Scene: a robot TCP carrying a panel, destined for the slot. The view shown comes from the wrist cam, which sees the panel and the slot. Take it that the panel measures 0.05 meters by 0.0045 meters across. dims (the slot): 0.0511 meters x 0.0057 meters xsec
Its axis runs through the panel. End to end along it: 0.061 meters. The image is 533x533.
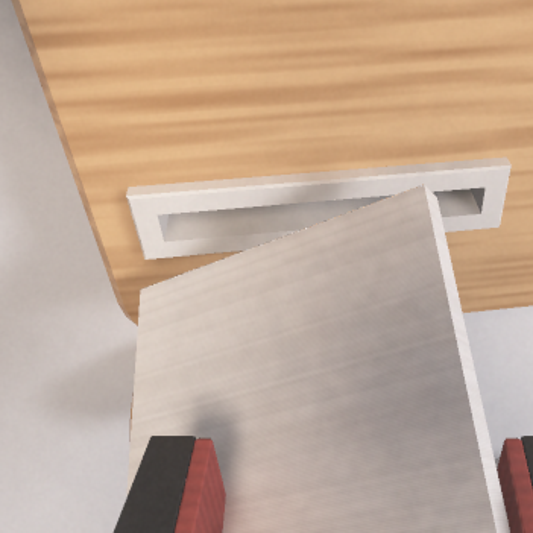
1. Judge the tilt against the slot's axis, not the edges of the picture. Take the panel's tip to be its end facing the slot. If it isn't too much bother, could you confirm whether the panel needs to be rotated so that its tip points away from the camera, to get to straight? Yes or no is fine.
Yes

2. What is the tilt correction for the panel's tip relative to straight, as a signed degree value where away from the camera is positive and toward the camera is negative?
+20°

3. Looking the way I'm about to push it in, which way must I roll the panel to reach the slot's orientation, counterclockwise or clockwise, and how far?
Clockwise, 31°.

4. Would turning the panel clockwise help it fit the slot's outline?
Yes.

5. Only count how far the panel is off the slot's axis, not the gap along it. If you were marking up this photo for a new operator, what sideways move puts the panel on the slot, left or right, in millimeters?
Right, 8 mm

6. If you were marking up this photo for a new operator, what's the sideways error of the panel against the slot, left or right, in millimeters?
Left, 8 mm
